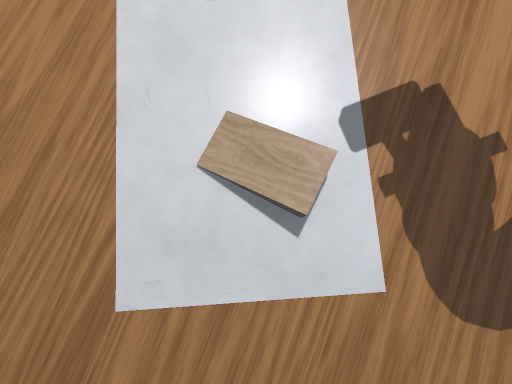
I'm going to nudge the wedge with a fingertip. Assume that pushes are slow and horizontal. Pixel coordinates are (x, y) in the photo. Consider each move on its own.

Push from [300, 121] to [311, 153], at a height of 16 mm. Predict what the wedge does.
It slides, and turns clockwise by about 20° (seen from above).

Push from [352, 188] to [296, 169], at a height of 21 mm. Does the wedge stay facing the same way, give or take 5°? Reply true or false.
true

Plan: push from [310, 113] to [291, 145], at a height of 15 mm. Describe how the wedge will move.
It slides along with almost no turn.

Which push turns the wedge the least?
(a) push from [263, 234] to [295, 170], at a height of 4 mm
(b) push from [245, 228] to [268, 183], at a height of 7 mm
(b)

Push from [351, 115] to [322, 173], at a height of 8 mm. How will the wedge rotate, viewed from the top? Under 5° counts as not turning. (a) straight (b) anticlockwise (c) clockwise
c

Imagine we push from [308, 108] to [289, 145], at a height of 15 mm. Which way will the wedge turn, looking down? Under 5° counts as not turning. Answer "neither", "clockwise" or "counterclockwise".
neither

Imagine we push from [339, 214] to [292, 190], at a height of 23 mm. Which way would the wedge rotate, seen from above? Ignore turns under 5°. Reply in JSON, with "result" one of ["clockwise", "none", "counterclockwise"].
{"result": "clockwise"}

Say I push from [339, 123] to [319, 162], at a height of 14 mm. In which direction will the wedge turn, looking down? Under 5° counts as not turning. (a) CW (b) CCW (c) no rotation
a

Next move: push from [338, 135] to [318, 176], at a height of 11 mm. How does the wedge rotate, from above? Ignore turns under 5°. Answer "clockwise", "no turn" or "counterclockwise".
clockwise

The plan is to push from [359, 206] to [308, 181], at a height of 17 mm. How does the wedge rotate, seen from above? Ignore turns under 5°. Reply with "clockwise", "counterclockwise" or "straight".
straight
